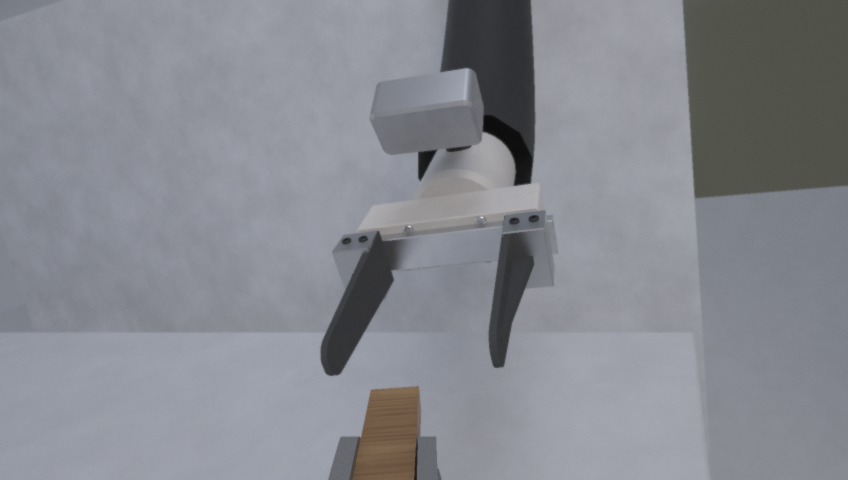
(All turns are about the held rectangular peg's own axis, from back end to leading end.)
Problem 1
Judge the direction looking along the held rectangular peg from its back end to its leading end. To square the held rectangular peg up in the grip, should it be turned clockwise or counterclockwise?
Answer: clockwise

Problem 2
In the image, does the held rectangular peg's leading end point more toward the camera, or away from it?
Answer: away
